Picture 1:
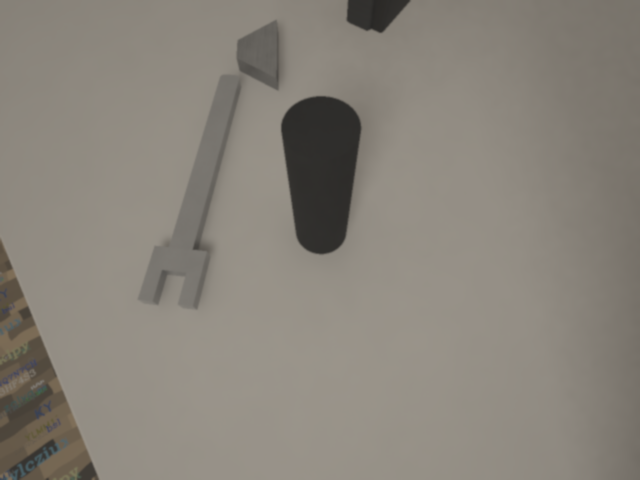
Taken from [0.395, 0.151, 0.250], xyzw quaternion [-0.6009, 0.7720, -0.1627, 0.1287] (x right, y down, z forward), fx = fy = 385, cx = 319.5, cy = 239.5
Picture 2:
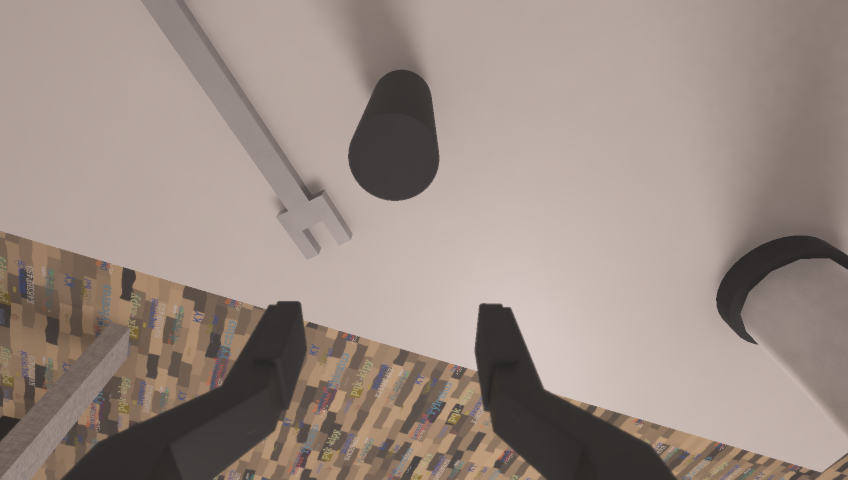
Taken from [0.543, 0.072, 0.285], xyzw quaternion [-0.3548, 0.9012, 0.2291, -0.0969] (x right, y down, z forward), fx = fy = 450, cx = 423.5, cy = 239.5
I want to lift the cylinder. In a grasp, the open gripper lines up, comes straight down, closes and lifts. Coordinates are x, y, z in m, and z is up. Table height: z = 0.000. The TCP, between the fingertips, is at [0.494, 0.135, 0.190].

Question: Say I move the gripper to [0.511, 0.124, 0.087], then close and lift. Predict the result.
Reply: It's held firmly, and lifts cleanly.

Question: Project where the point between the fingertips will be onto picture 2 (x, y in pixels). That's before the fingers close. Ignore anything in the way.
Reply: [390, 144]
